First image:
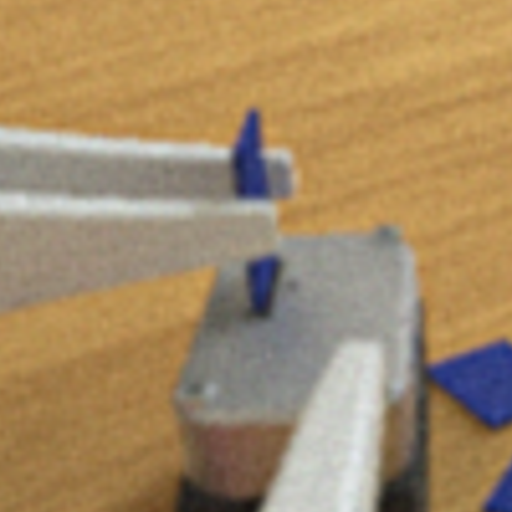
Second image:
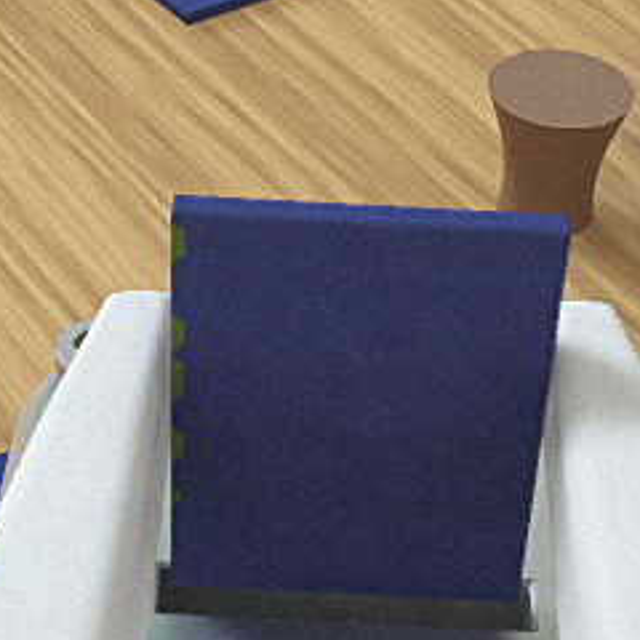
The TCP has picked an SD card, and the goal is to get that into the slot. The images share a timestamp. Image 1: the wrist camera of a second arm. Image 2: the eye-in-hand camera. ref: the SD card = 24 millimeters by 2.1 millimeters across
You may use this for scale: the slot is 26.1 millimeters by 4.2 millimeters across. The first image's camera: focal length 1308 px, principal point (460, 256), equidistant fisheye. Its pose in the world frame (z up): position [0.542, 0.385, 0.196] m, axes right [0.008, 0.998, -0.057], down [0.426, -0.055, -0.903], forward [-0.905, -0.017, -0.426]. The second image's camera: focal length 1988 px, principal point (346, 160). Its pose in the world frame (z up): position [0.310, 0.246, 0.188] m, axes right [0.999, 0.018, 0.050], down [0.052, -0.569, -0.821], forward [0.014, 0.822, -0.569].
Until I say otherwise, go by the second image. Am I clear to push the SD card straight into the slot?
Yes. It's lined up and straight, so push it straight in.
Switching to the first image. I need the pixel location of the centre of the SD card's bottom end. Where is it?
(264, 282)
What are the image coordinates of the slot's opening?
(265, 287)
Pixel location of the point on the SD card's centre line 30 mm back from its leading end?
(246, 139)
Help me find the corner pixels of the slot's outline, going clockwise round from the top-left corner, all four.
(263, 259), (283, 258), (267, 318), (245, 319)
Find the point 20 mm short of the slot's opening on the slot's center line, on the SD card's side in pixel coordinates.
(253, 193)
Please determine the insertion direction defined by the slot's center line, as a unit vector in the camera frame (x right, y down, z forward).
[0.06, 0.90, 0.43]
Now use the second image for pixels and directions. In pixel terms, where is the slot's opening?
(344, 596)
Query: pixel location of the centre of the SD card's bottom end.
(344, 584)
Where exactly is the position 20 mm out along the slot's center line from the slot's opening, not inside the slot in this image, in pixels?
(360, 378)
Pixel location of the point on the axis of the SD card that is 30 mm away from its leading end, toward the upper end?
(369, 239)
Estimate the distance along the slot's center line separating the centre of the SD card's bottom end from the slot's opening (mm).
1.1 mm
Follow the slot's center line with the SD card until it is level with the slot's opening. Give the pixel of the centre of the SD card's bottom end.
(343, 595)
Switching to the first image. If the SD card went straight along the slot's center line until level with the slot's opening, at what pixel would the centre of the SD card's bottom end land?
(265, 287)
